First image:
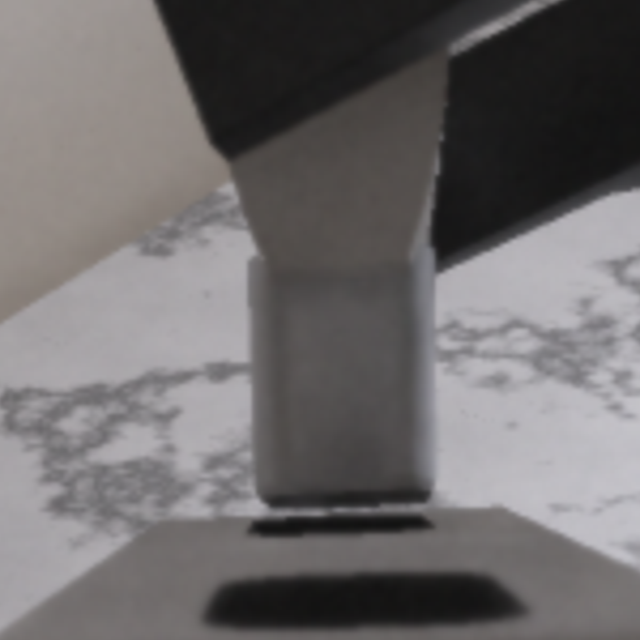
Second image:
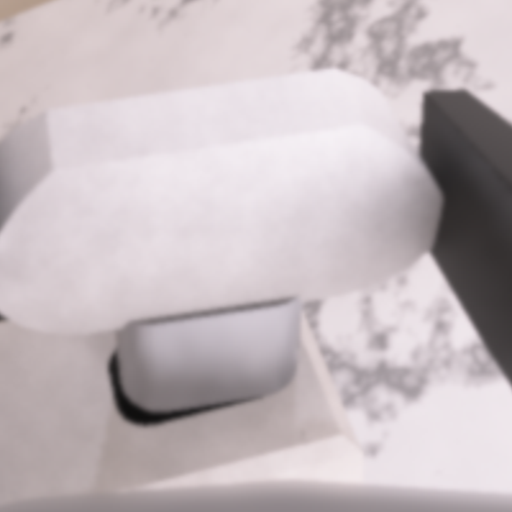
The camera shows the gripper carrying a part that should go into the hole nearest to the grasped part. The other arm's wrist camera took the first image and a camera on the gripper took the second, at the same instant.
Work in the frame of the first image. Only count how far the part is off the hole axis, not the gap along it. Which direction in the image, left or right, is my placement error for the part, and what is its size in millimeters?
Right, 0.9 mm

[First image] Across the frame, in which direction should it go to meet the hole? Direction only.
left

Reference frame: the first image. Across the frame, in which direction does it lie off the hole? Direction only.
right

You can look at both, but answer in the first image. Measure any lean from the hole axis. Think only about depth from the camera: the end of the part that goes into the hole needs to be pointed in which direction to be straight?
Away from the camera

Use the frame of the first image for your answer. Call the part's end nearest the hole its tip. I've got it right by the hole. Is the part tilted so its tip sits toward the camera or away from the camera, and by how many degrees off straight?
Tip toward the camera, 6.7°

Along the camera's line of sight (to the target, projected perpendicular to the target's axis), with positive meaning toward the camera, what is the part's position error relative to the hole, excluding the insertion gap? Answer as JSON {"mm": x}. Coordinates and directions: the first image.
{"mm": -1.9}
